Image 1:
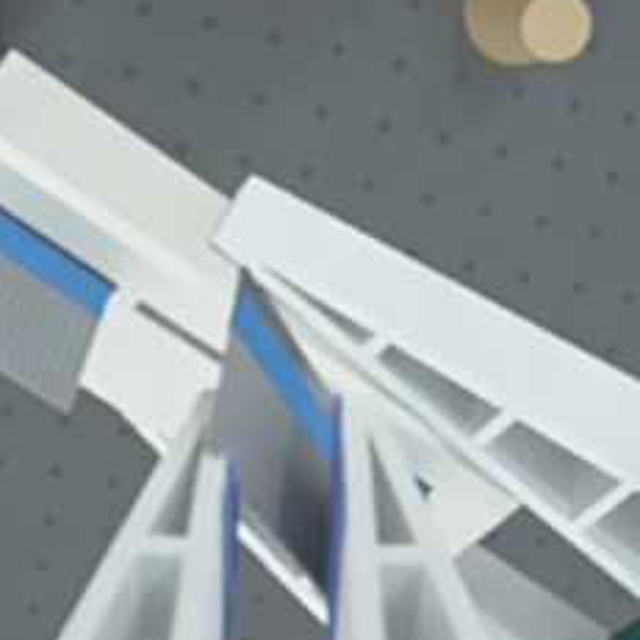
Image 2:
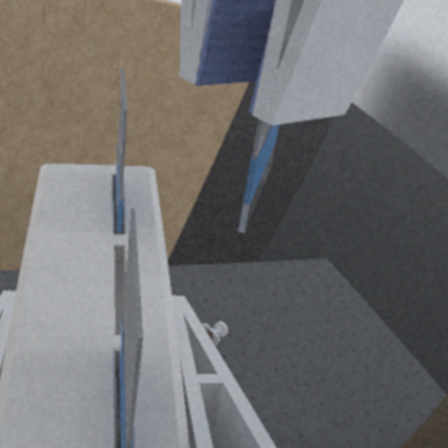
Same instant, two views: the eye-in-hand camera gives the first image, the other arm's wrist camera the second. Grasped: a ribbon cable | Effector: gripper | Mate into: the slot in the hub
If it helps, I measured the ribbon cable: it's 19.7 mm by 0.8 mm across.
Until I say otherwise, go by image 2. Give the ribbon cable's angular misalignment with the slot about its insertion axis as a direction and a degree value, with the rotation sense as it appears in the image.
clockwise 23 deg
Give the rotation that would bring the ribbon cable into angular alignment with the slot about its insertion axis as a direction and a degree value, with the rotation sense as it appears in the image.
anticlockwise 23 deg
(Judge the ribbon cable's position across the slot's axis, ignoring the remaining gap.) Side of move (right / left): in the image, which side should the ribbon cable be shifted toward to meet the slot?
Left
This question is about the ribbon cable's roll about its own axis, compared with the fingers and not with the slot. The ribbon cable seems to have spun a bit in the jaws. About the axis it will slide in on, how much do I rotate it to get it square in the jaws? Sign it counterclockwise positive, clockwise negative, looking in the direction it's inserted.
-31°
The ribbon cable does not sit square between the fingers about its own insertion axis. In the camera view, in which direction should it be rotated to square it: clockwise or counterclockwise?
Clockwise
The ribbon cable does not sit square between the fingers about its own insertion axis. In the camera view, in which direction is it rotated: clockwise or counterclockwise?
Counterclockwise
